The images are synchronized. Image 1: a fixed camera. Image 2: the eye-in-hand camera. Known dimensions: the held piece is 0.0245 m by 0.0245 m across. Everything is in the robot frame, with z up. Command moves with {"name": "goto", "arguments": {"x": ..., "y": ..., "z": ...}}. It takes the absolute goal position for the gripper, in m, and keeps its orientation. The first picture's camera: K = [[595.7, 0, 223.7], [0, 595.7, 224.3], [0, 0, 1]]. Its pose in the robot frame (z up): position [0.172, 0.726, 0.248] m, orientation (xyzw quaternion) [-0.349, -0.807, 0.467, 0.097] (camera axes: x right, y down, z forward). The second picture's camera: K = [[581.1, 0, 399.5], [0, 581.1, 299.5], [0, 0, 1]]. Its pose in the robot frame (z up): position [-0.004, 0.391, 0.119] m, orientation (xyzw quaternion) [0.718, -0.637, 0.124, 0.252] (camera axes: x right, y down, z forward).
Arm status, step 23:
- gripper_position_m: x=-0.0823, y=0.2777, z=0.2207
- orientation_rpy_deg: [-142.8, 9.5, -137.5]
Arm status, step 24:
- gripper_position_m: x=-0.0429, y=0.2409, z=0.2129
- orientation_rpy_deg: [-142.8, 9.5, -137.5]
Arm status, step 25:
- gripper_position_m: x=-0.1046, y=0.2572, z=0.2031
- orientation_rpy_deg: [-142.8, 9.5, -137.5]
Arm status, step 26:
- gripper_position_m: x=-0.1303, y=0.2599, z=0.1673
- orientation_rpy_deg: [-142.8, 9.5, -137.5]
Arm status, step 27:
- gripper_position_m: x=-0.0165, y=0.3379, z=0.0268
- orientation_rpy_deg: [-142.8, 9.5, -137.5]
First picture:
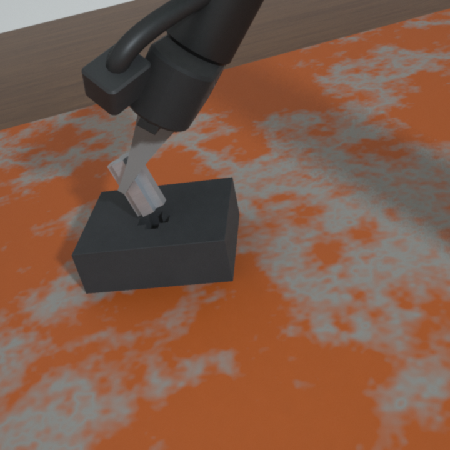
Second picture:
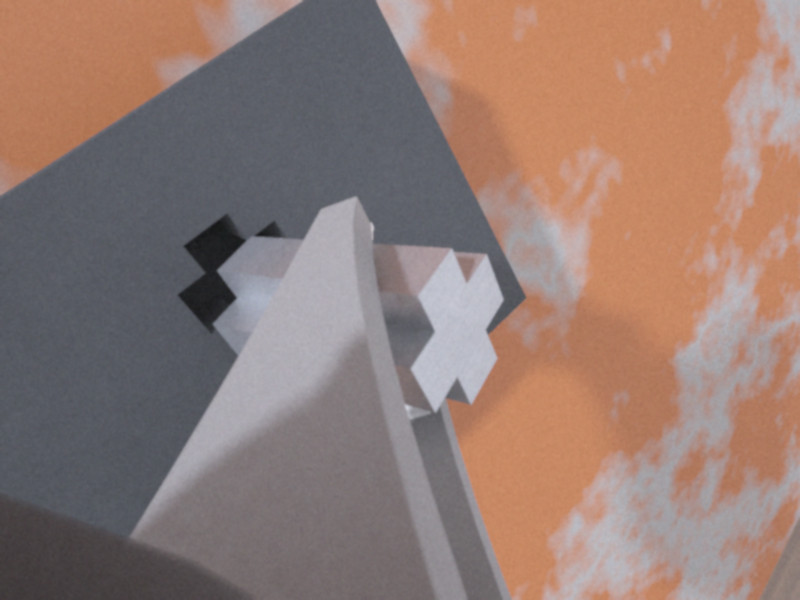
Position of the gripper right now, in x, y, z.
x=-0.0165, y=0.3379, z=0.0268
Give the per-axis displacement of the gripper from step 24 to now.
x=0.0264, y=0.0970, z=-0.1861
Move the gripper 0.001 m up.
{"name": "goto", "arguments": {"x": -0.0165, "y": 0.3379, "z": 0.0278}}
